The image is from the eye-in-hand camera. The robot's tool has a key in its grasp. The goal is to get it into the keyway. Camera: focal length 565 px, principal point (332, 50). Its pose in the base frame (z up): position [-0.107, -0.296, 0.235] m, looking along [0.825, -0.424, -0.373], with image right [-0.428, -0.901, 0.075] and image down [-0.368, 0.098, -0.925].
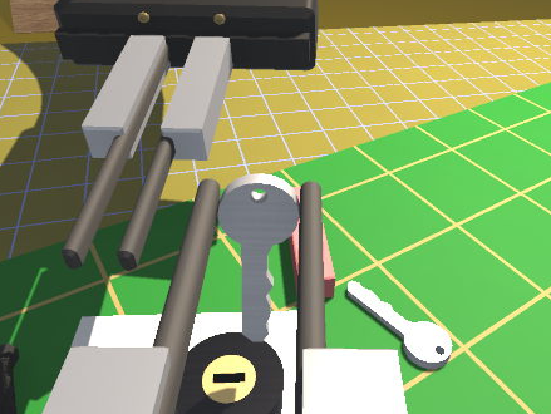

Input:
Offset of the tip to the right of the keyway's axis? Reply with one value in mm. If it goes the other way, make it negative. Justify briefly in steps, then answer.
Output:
Tip at (258, 337), keyway at (229, 378)
Gap along the axis ≈ 12.4 mm
Pushed straight in, it lands at (257, 370)
Its miss has a component of 27.8 px to the right
Scale that way ≈ 3.67 px/mm
Offset = 27.8 / 3.67 = 7.6 mm
Answer: +7.6
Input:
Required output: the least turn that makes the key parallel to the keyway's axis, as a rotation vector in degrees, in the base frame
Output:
[2, 1, 0]
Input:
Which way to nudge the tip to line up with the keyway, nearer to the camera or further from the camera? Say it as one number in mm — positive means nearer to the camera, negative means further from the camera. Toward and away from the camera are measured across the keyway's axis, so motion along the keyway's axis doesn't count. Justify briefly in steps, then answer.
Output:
Tip at (258, 337), keyway at (229, 378)
Gap along the axis ≈ 12.4 mm
Pushed straight in, it lands at (257, 370)
Its miss has a component of 5.8 px further from the camera
Scale that way ≈ 3.28 px/mm
Offset = 5.8 / 3.28 = 1.8 mm
Answer: +1.8
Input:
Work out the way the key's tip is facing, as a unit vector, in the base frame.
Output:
[0.02, -0.03, -1.00]
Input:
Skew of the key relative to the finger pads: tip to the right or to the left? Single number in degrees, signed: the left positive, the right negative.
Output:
0
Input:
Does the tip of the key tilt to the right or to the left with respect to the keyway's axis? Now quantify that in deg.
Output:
Right, 1 degree
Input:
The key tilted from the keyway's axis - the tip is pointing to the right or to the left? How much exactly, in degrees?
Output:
Right, 1 degree
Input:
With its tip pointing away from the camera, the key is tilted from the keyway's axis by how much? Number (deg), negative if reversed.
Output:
+2
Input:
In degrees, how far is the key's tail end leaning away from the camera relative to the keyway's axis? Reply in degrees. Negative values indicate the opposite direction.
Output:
-2
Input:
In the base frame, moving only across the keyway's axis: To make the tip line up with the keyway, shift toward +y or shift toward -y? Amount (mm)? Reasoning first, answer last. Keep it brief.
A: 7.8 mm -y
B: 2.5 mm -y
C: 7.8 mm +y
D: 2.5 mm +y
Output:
Move to the right ≈ -7.6 mm, along [-0.31, -0.95, 0.00]
Move further from the camera ≈ -1.8 mm, along [0.95, -0.31, 0.00]
y: -7.6 × -0.95 + -1.8 × -0.31 = 7.8 mm
Answer: C
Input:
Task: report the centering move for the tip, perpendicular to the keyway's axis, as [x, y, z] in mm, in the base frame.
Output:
[0.7, 7.7, 0.0]
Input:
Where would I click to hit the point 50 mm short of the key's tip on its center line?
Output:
(259, 187)
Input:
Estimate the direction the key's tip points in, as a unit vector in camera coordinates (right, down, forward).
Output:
[-0.06, 0.91, 0.40]
